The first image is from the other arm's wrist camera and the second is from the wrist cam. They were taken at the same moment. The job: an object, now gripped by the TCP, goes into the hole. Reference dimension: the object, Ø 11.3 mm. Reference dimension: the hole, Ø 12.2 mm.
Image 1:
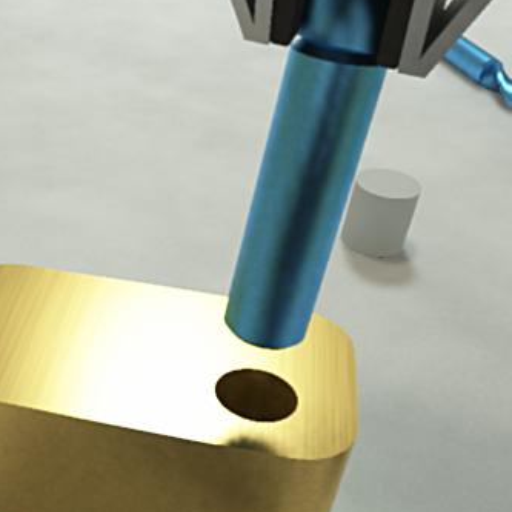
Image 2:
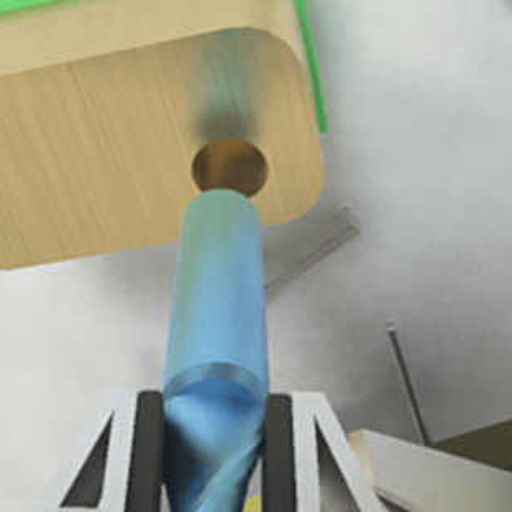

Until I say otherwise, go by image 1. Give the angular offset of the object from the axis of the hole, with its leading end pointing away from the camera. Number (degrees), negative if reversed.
-8
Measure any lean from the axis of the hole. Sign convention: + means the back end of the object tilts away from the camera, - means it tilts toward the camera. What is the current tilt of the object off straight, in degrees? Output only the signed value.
+8
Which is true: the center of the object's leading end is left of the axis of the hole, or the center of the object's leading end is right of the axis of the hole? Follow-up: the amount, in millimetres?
left, 1.1 mm
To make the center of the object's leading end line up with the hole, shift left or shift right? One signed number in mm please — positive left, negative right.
-1.1
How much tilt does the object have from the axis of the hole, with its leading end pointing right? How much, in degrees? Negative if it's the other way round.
-2
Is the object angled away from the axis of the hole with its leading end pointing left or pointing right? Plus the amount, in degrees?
left, 2 deg
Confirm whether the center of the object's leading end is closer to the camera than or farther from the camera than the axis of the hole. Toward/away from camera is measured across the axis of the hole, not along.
closer
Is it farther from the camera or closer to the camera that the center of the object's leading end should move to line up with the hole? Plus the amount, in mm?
farther, 0.6 mm
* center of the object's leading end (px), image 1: (261, 332)
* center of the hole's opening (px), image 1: (255, 394)
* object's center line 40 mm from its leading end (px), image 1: (344, 37)
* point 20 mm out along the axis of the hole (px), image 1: (282, 281)
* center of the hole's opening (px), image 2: (229, 171)
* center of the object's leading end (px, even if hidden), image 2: (221, 220)
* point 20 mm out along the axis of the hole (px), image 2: (226, 254)
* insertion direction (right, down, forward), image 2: [0.01, -0.56, 0.83]
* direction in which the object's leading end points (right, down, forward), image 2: [-0.01, -0.44, 0.90]
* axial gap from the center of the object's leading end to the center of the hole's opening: 11.5 mm
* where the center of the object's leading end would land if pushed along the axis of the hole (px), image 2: (223, 175)
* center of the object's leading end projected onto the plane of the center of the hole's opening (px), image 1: (247, 395)
